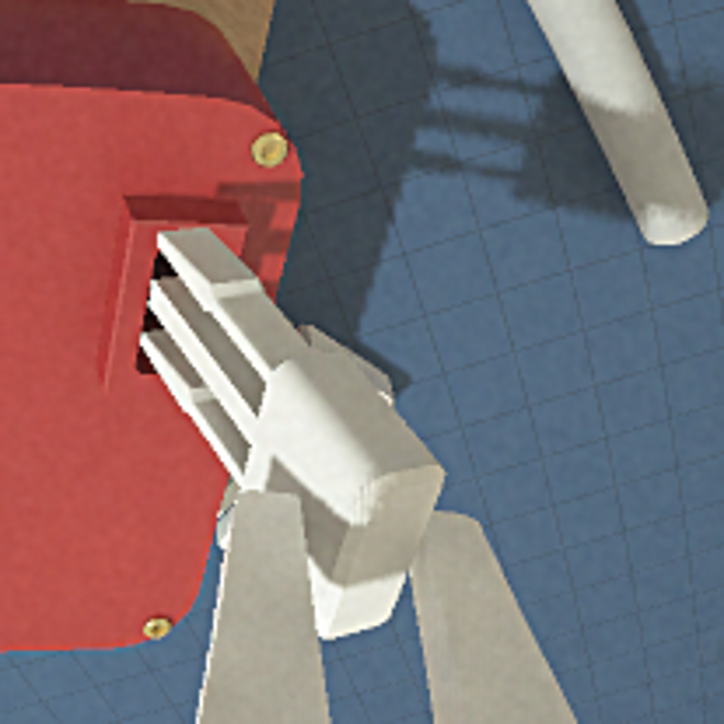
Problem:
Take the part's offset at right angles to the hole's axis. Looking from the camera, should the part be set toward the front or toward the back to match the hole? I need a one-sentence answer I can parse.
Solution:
It should be set toward the back.
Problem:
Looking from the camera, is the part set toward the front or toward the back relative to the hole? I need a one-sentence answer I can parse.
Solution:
It is set toward the front.
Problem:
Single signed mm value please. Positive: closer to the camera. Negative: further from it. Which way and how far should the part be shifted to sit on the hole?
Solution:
-6
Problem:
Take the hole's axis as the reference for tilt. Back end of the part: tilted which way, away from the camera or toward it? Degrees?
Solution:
Away from the camera, 7°
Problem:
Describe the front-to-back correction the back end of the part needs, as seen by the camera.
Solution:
Leaning toward the camera
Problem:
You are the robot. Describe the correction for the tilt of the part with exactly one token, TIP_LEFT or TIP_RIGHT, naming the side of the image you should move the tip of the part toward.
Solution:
TIP_RIGHT
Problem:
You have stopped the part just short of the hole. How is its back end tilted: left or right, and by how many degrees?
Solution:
Right, 13°
